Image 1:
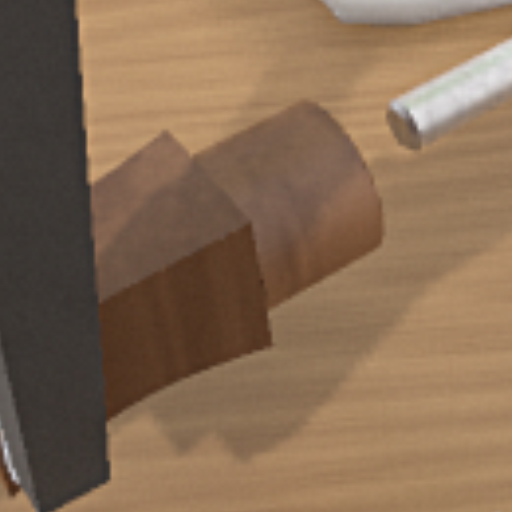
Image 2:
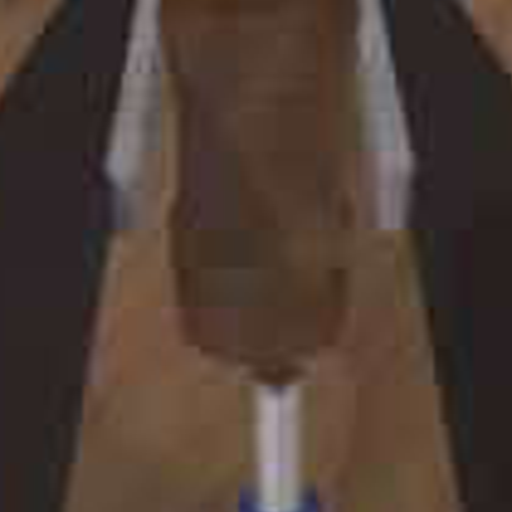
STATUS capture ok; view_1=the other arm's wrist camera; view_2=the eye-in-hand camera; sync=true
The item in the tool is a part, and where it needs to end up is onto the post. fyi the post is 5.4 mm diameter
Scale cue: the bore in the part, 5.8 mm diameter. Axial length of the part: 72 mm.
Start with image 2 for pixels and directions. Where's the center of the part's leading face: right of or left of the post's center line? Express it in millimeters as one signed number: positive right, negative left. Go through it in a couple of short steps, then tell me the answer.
Leading end at x=261, y=315, post at x=277, y=373
Gap along the axis ≈ 7.8 mm
Pushed straight on, it lands at x=261, y=372
Its miss has a component of 16.3 px left
Scale that way ≈ 11.06 px/mm
Offset = 16.3 / 11.06 = 1.5 mm
Answer: -1.5
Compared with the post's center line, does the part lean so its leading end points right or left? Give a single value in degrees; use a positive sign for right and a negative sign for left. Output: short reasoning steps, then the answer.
Leading end at x=261, y=315
30 mm back along its center line: x=258, y=44
If it were straight, that would be at x=258, y=42
The difference has a component of 0.0 px left
At about 12.67 px/mm, that's 0.0 / 12.67 = 0.0 mm
Its tail end leans asin(0.0 / 30) = 0° that way
Answer: 0
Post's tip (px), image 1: x=399, y=128
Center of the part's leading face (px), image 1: x=338, y=174
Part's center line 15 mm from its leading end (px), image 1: x=193, y=251
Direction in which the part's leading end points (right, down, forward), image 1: [0.80, -0.39, 0.47]
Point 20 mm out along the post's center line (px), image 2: x=277, y=215
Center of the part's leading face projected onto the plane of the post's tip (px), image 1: x=408, y=137
